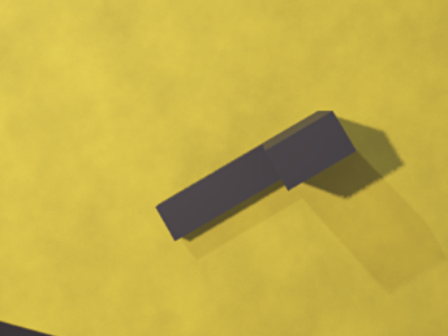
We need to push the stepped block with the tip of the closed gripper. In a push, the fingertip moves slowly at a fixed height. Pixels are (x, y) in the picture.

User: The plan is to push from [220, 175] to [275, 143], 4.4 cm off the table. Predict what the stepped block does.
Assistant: It slides, and turns clockwise by about 10° (seen from above).
